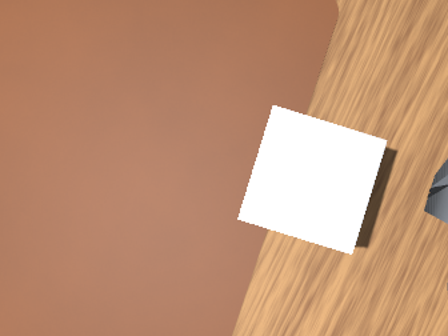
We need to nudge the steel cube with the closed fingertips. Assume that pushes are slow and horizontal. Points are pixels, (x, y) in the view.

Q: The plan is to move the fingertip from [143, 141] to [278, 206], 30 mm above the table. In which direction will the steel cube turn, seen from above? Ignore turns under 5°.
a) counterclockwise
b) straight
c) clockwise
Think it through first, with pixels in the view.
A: In the view, it goes mostly right.
The center of mass is at [309, 183].
The push's line passes below the center of mass.
Pushing right, below the center of mass, turns it counterclockwise.
Answer: a
